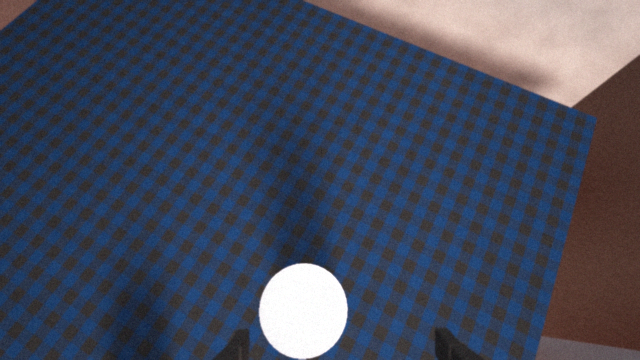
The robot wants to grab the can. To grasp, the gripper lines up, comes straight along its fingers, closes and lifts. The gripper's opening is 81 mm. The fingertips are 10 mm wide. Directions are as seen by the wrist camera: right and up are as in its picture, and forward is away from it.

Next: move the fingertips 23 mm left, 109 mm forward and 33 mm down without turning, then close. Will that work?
Yes.

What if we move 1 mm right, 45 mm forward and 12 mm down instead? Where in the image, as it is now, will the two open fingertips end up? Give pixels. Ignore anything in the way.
[269, 323] and [408, 322]

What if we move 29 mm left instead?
[182, 343] and [367, 341]

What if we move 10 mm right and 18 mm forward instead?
[278, 323] and [441, 322]

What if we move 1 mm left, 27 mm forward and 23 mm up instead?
[258, 272] and [413, 271]
